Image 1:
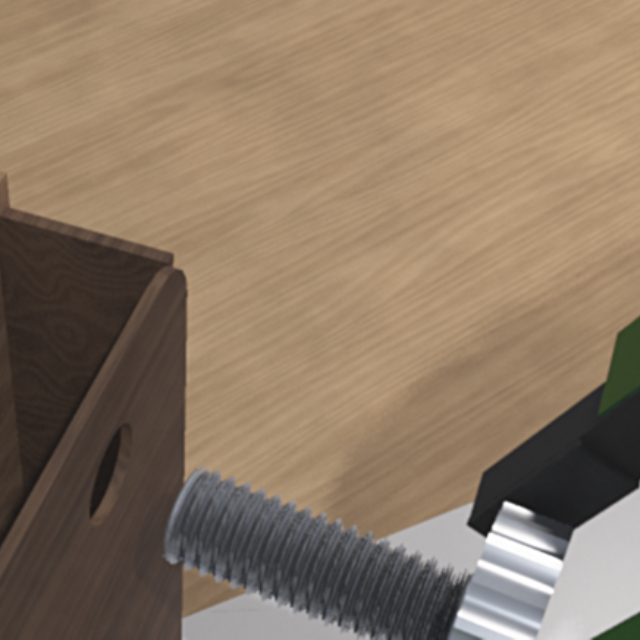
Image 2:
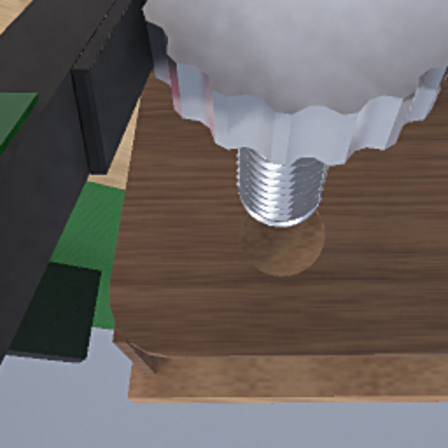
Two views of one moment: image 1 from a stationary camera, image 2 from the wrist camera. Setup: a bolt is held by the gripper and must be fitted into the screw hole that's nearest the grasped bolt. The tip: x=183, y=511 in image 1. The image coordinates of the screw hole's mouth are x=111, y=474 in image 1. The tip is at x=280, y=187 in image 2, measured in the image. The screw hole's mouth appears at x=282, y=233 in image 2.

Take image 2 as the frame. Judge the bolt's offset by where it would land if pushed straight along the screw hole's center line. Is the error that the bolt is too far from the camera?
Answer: Yes
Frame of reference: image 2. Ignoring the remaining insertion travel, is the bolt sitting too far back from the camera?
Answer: Yes.
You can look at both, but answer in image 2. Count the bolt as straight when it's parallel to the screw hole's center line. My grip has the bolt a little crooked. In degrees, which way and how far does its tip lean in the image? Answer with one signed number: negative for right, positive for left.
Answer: 5°
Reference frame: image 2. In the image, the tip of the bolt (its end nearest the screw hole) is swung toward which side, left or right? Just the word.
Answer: left
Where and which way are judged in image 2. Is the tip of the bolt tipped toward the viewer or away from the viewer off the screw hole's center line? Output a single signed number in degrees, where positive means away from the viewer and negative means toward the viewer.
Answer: 0
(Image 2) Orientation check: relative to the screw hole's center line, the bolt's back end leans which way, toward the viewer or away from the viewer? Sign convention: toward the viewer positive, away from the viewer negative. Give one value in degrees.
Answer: 0
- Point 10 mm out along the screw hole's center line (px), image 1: x=159, y=489
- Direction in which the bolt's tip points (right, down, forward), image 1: [-0.92, -0.33, 0.22]
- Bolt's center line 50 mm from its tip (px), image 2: x=296, y=58
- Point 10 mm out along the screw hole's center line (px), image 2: x=281, y=217
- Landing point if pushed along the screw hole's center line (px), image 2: x=282, y=212
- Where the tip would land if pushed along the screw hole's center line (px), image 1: x=112, y=489
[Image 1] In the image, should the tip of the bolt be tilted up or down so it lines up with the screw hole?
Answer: down
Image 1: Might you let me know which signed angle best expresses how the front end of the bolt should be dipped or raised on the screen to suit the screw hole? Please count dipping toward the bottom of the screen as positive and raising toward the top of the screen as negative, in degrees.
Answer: +5°
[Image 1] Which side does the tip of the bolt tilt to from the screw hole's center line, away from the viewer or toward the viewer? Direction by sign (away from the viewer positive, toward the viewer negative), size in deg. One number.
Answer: +2
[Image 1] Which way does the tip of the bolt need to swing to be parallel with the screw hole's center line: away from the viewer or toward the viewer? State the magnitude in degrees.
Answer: Toward, 2°
